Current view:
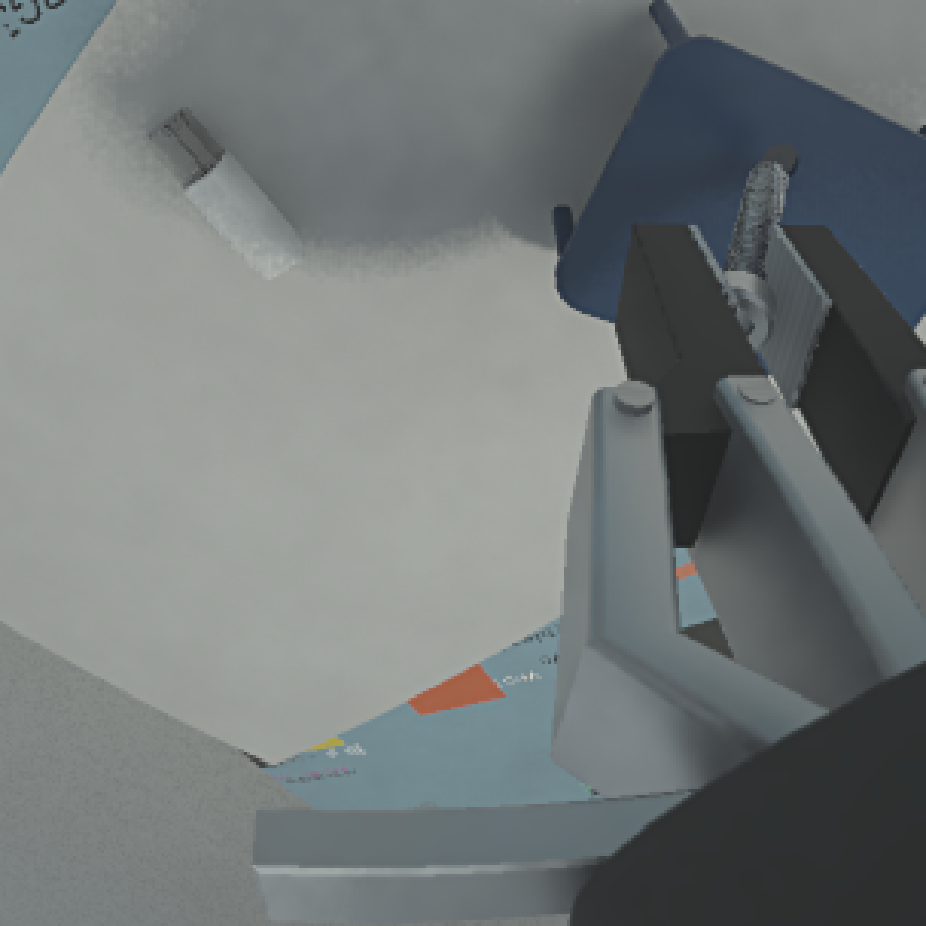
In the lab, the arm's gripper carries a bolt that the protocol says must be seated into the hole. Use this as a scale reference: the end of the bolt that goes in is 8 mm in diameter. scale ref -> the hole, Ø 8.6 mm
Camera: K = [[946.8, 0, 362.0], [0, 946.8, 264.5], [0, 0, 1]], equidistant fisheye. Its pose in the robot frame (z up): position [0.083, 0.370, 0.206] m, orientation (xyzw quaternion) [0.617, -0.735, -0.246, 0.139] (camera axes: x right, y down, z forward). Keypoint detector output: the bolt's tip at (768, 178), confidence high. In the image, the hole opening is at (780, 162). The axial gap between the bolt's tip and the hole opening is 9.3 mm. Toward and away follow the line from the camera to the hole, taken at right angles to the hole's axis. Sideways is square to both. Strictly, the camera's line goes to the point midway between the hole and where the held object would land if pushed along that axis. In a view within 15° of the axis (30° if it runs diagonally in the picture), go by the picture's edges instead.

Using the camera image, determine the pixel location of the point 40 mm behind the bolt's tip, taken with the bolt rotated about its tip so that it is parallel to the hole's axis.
(831, 291)

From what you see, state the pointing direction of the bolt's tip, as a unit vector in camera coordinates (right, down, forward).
[0.46, -0.49, 0.74]

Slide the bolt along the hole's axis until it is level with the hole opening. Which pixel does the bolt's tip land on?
(756, 157)

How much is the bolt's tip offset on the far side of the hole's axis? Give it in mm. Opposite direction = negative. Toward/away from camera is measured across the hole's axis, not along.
-4

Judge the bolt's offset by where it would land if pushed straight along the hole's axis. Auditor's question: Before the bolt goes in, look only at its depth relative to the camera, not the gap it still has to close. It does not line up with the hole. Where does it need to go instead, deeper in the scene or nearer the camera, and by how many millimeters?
Deeper in the scene, 4 mm

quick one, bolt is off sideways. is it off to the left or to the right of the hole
to the left

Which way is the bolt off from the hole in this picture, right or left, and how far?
Left, 4 mm

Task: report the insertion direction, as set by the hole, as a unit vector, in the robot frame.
[0.00, 0.00, -1.00]

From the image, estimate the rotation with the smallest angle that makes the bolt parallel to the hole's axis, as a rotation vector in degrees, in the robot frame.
[21, -3, 0]

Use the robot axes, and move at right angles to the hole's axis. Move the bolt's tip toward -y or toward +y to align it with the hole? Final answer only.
-y

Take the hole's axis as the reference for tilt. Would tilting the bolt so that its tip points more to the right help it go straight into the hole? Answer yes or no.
no

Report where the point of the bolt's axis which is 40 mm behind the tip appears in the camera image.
(744, 281)

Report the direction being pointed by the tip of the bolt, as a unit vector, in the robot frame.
[-0.05, -0.36, -0.93]

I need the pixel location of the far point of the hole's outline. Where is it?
(789, 177)
